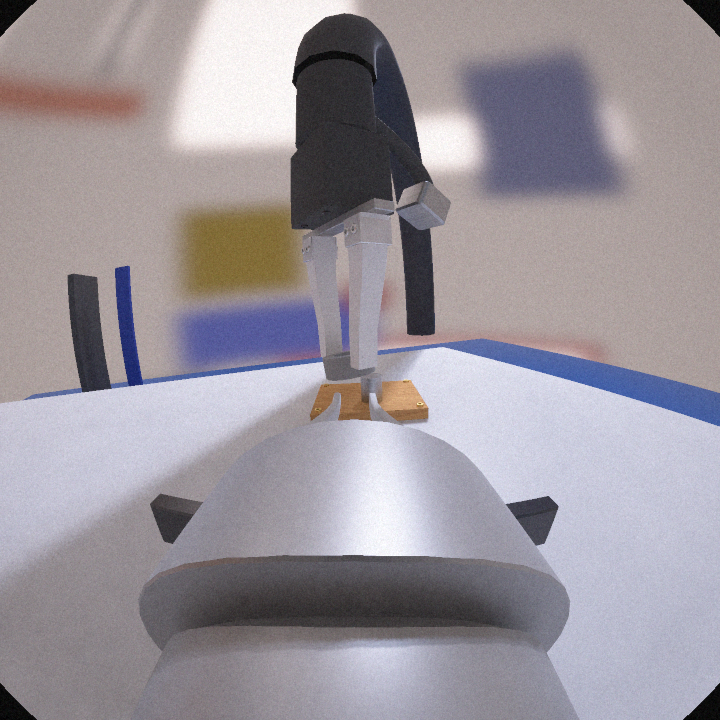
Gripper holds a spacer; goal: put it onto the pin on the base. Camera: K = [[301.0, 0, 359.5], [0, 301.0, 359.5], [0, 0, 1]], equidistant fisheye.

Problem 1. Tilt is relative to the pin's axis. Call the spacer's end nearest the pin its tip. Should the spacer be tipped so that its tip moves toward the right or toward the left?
Its tip should move toward the left.
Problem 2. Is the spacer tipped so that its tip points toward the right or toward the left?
Its tip points toward the right.
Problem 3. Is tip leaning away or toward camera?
toward
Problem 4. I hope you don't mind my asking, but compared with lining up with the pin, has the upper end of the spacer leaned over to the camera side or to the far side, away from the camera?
Far side
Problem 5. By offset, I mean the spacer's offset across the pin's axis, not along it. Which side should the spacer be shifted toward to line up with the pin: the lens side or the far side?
the far side
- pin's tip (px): [371, 375]
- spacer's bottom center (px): [350, 374]
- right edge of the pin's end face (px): [381, 375]
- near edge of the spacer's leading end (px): [349, 379]
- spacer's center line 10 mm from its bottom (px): [348, 359]
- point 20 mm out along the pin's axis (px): [370, 350]
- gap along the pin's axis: 1.0 cm
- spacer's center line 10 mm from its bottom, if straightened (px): [350, 359]
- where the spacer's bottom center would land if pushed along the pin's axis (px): [351, 388]
